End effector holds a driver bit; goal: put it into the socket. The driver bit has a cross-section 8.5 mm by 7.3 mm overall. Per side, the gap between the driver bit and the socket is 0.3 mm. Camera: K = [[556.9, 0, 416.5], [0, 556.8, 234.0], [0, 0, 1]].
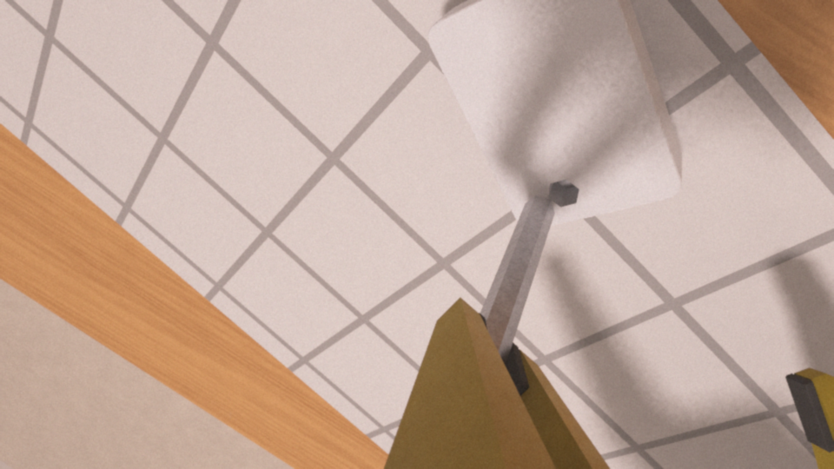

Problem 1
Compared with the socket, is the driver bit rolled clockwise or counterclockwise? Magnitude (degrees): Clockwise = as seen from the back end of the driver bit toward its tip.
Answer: 23° counterclockwise
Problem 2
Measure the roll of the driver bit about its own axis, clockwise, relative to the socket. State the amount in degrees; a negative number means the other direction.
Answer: -23
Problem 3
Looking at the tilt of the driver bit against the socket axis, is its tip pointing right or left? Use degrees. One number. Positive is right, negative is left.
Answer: 0
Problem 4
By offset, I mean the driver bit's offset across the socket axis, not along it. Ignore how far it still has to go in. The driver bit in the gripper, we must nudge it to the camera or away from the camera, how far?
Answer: To the camera, 4 mm.
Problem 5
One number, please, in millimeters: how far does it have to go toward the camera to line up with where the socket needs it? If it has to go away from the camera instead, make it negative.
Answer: +4 mm
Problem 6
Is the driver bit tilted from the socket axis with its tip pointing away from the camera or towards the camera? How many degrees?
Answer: 0°
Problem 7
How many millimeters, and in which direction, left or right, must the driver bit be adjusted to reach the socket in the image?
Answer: 5 mm, right
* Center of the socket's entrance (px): (563, 193)
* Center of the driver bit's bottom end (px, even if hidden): (540, 207)
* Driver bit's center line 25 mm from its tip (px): (520, 261)
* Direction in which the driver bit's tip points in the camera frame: [0.36, -0.56, 0.75]
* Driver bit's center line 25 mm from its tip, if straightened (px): (519, 261)
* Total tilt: 0°
